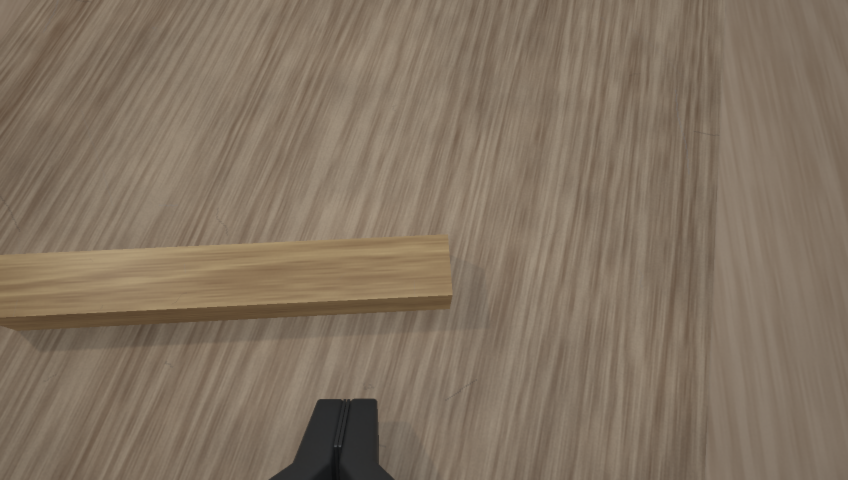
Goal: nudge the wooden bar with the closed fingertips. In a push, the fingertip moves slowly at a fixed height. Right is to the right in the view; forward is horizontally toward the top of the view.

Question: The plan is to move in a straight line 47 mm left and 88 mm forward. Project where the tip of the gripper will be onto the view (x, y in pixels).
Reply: (238, 178)

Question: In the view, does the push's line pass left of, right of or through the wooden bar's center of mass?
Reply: Right of it

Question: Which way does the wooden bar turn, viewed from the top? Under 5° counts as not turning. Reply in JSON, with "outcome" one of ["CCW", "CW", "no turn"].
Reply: {"outcome": "CCW"}
